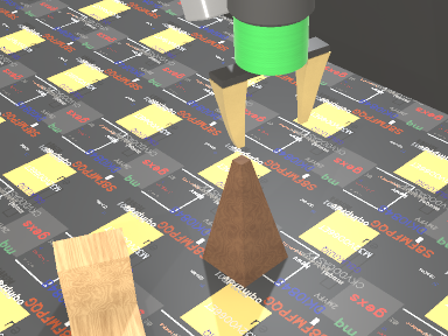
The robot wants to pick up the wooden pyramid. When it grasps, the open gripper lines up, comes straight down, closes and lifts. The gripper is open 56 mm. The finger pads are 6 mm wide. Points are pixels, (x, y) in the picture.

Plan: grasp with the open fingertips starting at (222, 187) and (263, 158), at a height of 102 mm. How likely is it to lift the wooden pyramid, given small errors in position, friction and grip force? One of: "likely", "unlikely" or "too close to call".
likely
